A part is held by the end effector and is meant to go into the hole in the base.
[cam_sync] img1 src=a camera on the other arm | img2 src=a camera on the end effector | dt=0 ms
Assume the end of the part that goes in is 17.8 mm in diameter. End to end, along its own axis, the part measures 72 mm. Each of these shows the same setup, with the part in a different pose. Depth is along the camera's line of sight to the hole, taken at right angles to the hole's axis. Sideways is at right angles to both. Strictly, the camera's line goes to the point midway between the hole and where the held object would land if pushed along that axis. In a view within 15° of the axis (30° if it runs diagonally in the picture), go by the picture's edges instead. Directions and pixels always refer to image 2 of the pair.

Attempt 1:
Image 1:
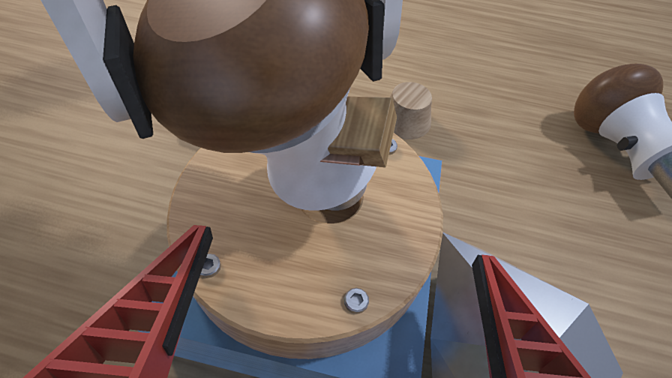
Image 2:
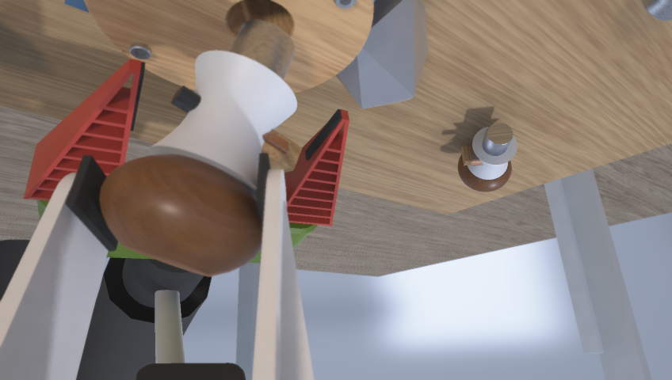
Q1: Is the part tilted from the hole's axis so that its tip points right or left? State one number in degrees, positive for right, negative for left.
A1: 20

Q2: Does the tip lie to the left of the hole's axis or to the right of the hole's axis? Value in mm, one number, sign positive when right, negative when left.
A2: 2.7

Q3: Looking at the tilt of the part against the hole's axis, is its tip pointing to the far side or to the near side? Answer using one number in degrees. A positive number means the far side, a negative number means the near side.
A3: -4
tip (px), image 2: x=268, y=39

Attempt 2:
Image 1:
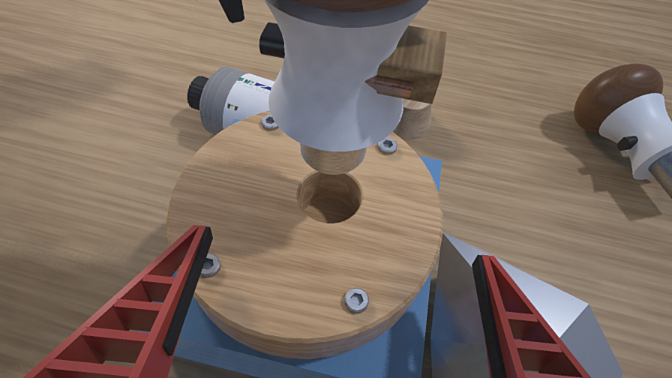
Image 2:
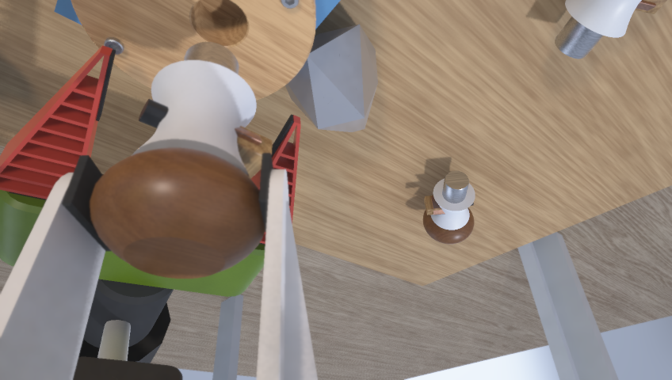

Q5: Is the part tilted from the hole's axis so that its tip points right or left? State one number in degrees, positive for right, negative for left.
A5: 0

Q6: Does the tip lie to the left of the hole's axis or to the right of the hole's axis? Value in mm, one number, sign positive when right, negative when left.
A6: 0.1

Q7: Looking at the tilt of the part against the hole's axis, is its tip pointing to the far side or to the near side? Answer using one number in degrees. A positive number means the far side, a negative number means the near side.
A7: 0
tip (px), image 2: x=212, y=63

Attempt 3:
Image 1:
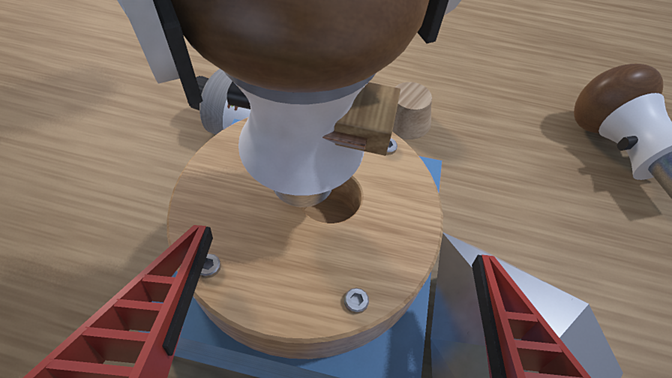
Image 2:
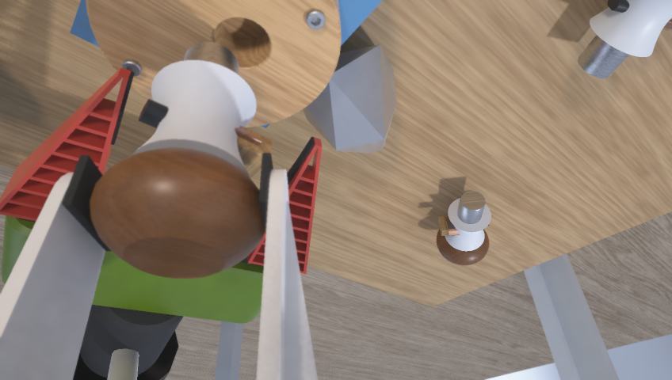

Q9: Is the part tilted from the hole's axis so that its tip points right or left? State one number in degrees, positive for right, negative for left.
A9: -1

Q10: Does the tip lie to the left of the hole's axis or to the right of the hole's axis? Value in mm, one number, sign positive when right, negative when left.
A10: -8.5

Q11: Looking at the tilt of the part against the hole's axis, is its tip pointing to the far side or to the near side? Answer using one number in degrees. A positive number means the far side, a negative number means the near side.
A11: -2
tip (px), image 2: x=212, y=63
